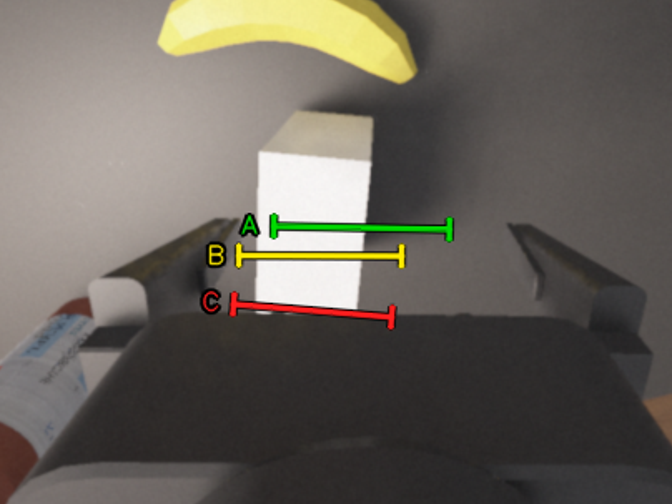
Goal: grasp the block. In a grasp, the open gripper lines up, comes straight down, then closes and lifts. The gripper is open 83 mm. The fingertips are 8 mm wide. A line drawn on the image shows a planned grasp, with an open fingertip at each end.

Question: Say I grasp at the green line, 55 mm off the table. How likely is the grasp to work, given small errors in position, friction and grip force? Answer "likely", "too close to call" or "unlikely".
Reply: unlikely
